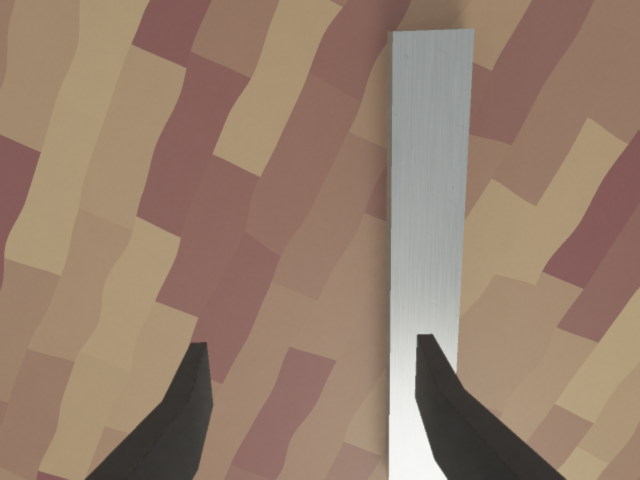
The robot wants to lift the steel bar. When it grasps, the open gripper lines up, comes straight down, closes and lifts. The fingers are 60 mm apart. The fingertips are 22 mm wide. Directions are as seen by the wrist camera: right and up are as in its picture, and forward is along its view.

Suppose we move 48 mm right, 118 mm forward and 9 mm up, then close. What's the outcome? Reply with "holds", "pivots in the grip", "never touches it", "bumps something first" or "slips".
holds
